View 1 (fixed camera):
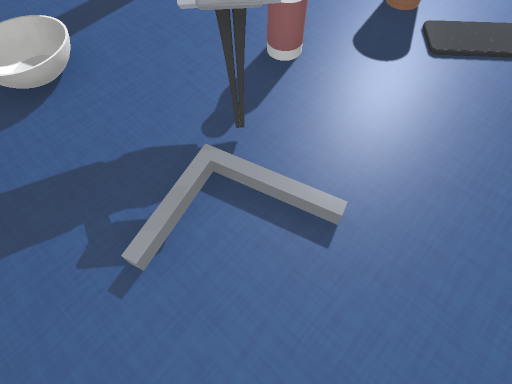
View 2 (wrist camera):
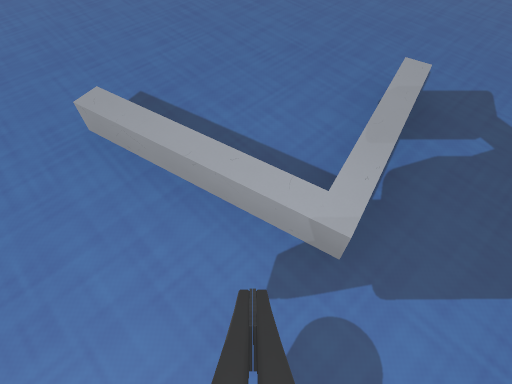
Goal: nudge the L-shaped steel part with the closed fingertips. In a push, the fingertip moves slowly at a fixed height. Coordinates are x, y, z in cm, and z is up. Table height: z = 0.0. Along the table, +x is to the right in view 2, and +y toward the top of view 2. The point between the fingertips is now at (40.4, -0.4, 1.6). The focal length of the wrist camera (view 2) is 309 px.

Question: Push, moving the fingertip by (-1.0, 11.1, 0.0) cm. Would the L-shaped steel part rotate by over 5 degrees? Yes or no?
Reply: Yes
